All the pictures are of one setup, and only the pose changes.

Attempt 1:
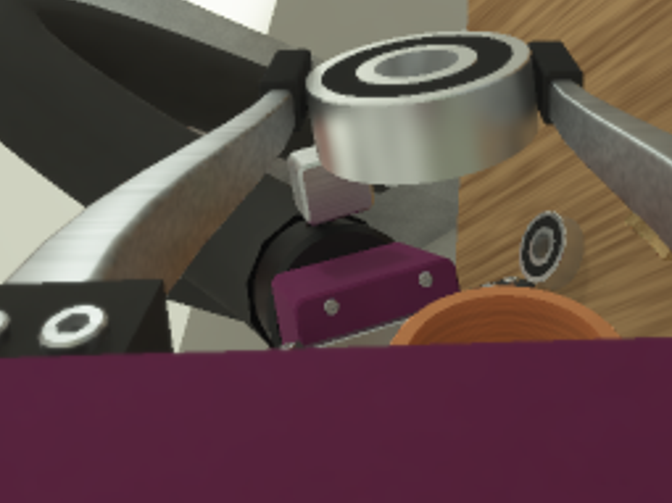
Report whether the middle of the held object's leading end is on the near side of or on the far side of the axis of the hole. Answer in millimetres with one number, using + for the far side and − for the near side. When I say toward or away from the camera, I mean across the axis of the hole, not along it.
-0.9
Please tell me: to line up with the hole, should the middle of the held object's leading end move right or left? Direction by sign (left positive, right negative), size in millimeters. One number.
-13.0
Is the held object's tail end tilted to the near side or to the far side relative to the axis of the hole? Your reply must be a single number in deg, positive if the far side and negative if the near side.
1

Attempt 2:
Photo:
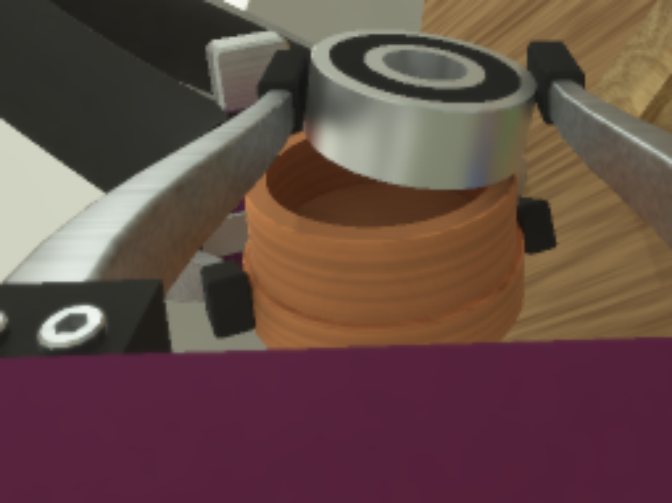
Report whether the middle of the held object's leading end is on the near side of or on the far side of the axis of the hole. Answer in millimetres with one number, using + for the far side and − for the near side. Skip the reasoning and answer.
2.9
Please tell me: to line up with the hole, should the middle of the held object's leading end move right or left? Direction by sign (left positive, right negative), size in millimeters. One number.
6.6
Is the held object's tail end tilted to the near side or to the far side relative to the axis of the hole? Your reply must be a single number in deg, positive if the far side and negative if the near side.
-1

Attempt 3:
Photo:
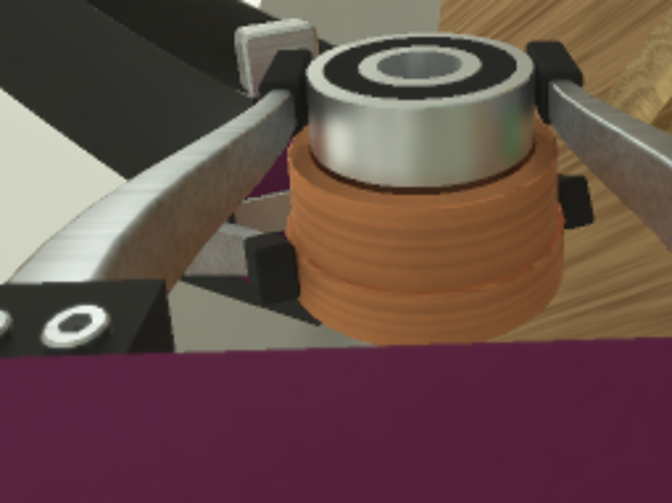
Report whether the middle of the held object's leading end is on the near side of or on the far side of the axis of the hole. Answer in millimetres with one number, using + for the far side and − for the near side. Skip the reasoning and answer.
0.0
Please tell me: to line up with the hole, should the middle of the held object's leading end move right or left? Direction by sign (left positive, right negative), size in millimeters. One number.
0.0
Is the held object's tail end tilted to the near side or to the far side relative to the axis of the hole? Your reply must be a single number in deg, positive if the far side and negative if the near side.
0

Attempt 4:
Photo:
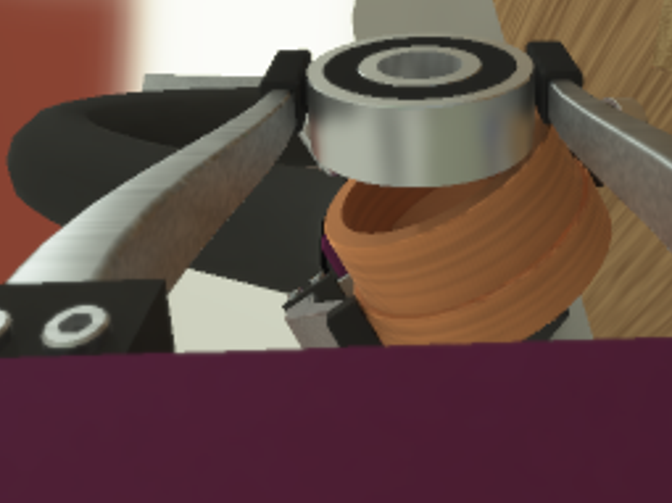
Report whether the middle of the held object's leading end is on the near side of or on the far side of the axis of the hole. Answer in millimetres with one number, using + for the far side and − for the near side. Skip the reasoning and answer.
-7.1
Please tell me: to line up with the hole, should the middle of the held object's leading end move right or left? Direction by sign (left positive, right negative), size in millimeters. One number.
0.8
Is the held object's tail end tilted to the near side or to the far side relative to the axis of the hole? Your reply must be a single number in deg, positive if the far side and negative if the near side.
-7

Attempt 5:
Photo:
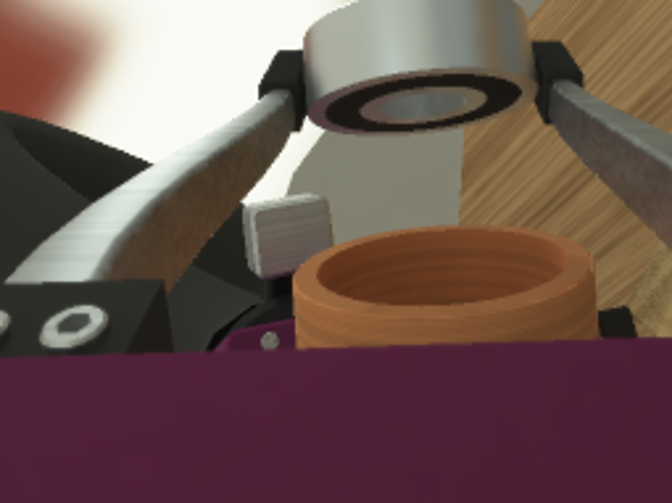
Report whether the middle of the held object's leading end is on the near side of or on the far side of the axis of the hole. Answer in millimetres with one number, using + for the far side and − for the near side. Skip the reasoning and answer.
7.2
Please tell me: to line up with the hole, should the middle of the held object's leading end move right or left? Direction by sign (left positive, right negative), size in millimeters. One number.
-1.3
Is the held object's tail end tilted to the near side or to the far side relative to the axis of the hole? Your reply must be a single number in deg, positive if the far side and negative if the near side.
21
